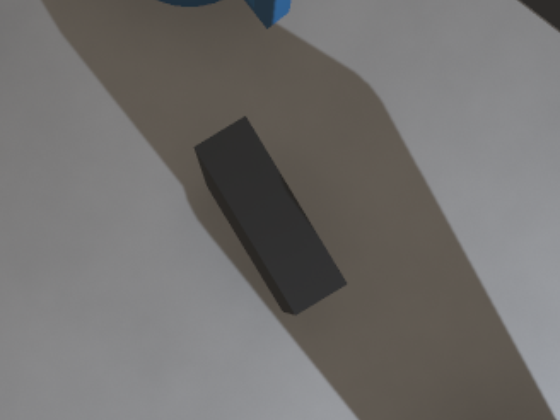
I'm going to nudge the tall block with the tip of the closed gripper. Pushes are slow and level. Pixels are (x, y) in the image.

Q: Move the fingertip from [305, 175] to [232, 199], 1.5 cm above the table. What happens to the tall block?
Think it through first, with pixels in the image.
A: In the image, it goes mostly left.
The center of mass is at [266, 228]. Projected to the push's height, it's at [264, 234].
The push's line passes above the center of mass.
Pushing left, above the center of mass, turns it counterclockwise.
Answer: It slides, and turns counterclockwise by about 30° (seen from above).
